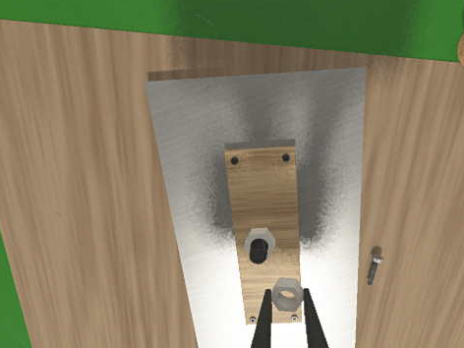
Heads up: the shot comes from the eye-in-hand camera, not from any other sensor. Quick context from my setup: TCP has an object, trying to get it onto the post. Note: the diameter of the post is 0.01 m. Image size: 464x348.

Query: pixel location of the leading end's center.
[288, 289]

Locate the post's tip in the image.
[257, 256]

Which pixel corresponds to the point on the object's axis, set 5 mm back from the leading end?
[287, 295]

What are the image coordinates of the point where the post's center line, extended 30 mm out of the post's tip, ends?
[252, 292]

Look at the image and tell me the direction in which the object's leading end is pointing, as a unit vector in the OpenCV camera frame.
[0.19, -0.33, 0.92]

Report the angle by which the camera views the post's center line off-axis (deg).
31.6°

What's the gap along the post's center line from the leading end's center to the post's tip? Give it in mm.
1.8 mm

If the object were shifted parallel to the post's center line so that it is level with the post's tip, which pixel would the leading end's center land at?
[288, 287]

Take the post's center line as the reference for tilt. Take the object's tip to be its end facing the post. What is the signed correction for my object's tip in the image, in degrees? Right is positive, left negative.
-10.4°

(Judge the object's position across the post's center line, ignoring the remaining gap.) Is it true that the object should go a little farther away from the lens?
No

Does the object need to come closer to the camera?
Yes.

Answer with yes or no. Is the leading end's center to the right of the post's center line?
Yes

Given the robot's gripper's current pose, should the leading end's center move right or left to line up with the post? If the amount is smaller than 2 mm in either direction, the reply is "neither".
Left

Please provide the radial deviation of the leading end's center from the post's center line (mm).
26.2 mm
